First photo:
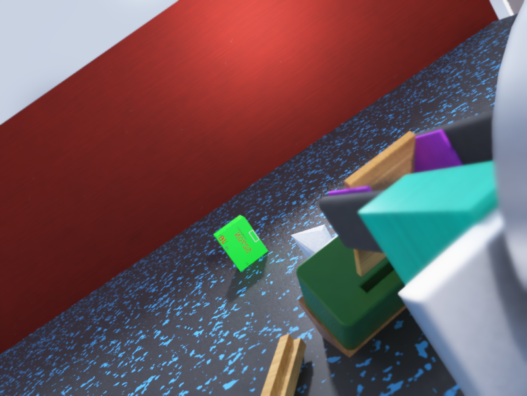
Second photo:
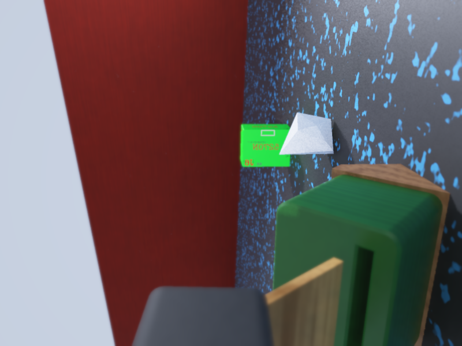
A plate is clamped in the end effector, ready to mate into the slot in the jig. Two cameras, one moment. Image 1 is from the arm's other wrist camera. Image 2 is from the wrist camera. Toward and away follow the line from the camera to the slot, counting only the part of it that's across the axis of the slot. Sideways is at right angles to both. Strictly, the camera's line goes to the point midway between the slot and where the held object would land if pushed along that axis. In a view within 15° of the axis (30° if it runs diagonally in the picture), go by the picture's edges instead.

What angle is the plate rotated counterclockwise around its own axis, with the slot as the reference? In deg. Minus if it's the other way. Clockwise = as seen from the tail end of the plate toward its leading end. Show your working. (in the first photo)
Across its leading end, its midline runs from [359, 275] to [410, 232]
Matched to the slot, that would run from [359, 274] to [410, 233]
So it's rolled about 1° counterclockwise
So: 1

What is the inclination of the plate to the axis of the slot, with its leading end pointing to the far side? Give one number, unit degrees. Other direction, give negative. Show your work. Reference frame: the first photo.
Leading end at [385, 253]
50 mm back along its center line: [381, 178]
If it were straight, that would be at [389, 188]
The difference has a component of 10.7 px to the far side
At about 2.34 px/mm, that's 10.7 / 2.34 = 4.6 mm
Its tail end leans asin(4.6 / 50) = 5° that way, so its leading end points to the near side
So: -5

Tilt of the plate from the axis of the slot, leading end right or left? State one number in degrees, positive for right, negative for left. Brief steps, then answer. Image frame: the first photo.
Leading end at [385, 253]
50 mm back along its center line: [381, 178]
If it were straight, that would be at [389, 188]
The difference has a component of 9.4 px left
At about 2.94 px/mm, that's 9.4 / 2.94 = 3.2 mm
Its tail end leans asin(3.2 / 50) = 4° that way, so its leading end points right
So: 4

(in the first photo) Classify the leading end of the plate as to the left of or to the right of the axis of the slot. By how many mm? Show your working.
Leading end at [385, 253], slot at [389, 266]
Gap along the axis ≈ 8.2 mm
Pushed straight in, it lands at [384, 261]
Its miss has a component of 5.7 px left
Scale that way ≈ 2.31 px/mm
Offset = 5.7 / 2.31 = 2.5 mm
So: 2.5 mm left

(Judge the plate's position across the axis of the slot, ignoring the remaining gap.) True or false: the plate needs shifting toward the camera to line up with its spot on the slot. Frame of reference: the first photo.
True

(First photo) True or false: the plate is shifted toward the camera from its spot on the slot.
False
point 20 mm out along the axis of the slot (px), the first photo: [391, 246]
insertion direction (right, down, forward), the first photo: [0.18, 0.54, 0.83]
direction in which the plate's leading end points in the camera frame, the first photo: [0.22, 0.61, 0.76]
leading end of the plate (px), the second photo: [333, 312]
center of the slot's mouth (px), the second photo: [358, 303]
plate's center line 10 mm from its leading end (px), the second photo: [310, 328]
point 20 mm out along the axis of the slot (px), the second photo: [322, 341]
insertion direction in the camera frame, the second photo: [0.65, -0.23, 0.73]
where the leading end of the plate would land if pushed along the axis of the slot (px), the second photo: [347, 298]
